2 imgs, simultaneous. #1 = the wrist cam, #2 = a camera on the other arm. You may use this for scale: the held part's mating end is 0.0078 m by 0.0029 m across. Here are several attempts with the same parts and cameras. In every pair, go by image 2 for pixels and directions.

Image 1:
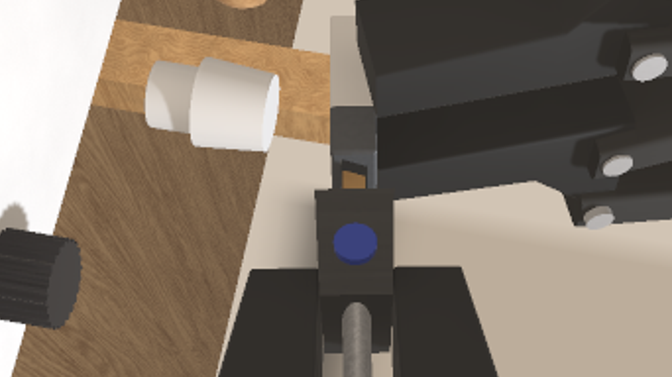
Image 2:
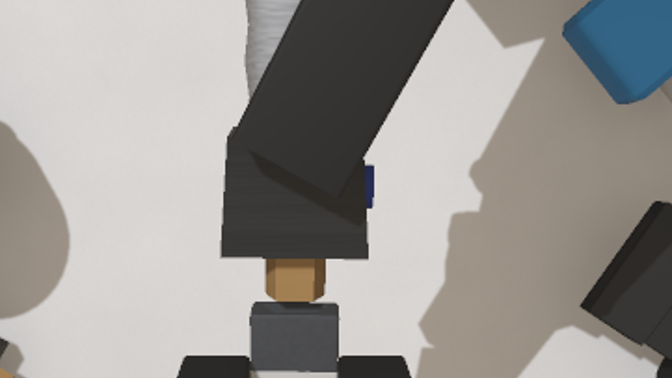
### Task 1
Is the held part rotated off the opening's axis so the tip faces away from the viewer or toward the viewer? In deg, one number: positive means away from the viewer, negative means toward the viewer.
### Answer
0

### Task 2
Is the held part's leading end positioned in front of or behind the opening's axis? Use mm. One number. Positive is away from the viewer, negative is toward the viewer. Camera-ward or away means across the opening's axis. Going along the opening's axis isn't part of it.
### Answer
0.0
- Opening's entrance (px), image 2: (295, 308)
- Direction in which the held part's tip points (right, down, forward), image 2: [0.00, 0.92, 0.40]

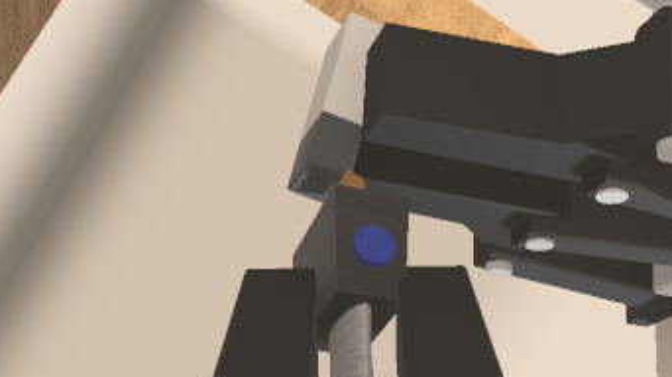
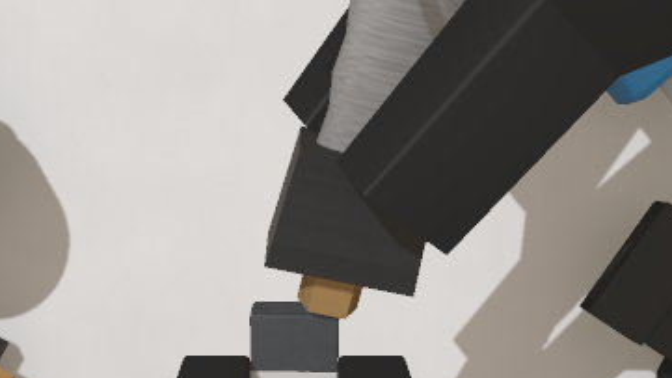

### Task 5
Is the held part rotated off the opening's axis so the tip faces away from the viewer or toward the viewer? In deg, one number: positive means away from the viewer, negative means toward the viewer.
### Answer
10

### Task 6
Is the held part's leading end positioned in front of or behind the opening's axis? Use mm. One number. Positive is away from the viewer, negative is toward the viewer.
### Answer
-3.3
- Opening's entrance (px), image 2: (295, 308)
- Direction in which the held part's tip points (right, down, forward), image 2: [-0.21, 0.81, 0.55]

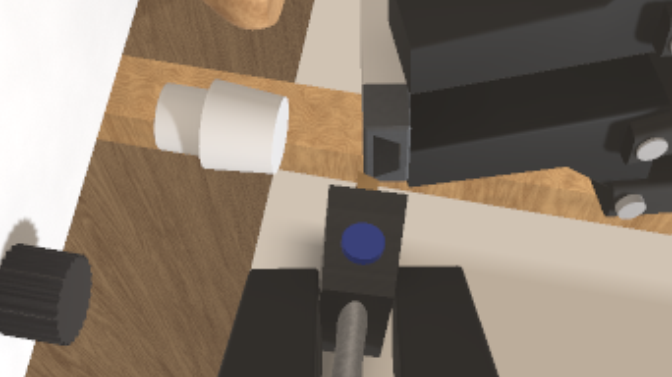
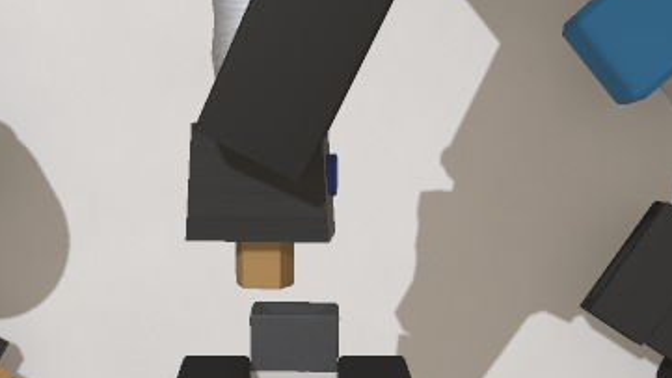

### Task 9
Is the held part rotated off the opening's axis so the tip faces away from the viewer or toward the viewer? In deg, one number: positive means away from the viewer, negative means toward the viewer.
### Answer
-6

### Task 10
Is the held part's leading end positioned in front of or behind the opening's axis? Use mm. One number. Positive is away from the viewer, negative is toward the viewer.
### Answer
2.9
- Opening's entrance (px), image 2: (295, 308)
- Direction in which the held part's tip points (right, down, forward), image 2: [0.00, 0.95, 0.30]

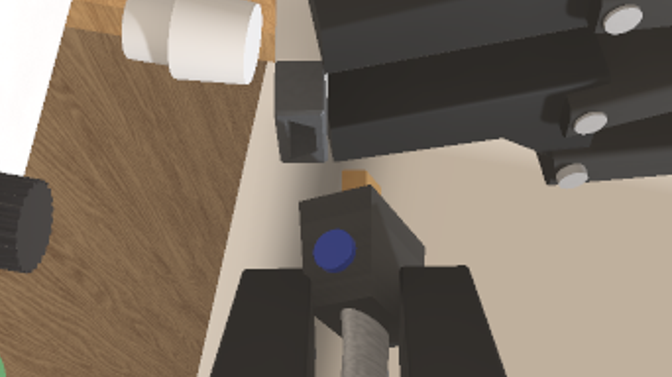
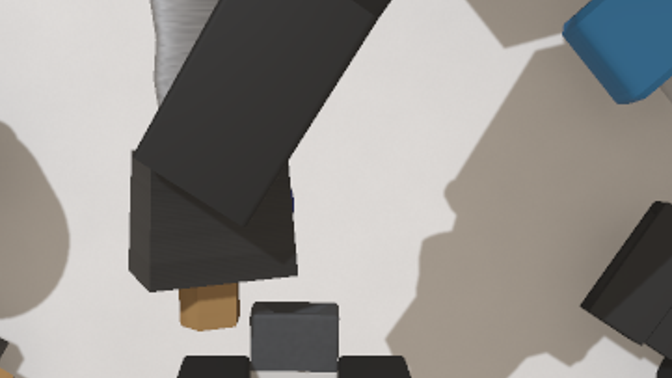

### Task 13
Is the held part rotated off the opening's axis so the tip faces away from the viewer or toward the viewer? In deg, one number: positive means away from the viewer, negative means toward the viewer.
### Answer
0

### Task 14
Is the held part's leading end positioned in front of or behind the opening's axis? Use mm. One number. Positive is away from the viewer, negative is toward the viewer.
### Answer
-7.1
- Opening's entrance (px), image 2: (295, 308)
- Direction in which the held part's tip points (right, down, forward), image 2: [0.00, 0.92, 0.39]

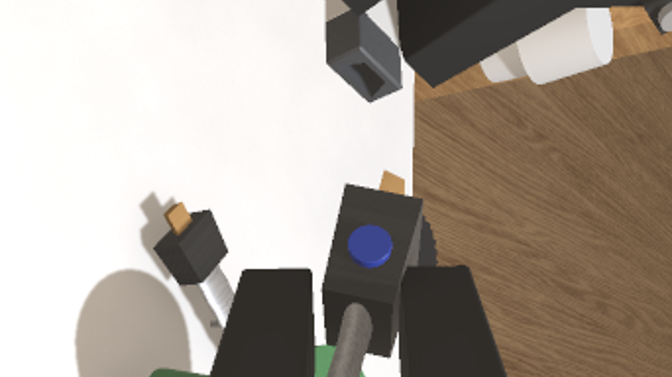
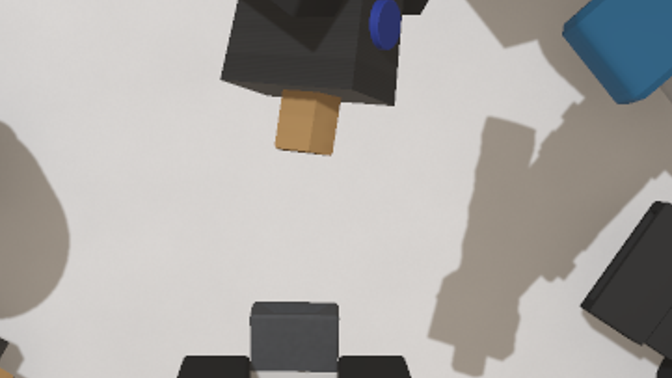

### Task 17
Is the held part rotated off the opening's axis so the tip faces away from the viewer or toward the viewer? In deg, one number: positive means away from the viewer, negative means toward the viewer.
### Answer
-13

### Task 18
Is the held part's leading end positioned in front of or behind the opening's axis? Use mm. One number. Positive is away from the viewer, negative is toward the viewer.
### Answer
-4.1
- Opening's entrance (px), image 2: (295, 308)
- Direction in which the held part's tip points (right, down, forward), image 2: [-0.15, 0.97, 0.18]
